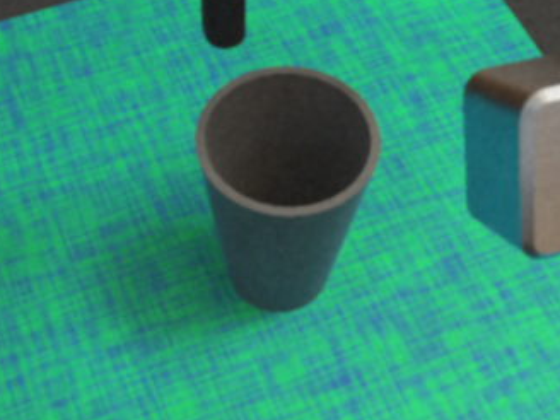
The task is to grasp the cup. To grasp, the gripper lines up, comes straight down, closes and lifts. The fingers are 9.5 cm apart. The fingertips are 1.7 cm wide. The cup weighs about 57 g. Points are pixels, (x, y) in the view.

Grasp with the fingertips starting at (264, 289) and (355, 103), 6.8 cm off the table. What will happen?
It's held firmly, and lifts cleanly.
